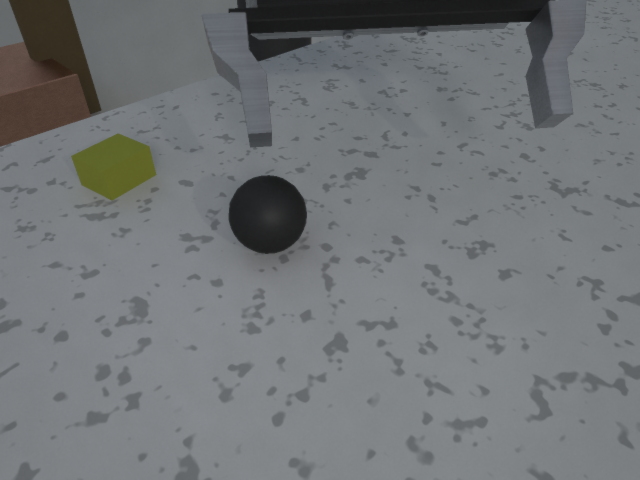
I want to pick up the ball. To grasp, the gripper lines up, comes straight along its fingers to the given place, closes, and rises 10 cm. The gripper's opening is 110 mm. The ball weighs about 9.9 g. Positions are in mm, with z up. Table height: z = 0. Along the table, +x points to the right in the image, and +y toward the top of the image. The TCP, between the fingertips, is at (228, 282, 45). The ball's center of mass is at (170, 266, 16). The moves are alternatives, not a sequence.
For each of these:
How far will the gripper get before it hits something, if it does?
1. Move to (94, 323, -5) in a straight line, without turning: About 76 mm
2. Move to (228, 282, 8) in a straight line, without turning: About 15 mm
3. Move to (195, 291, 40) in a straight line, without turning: All the way
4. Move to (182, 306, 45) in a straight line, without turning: All the way
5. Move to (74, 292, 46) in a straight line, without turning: All the way
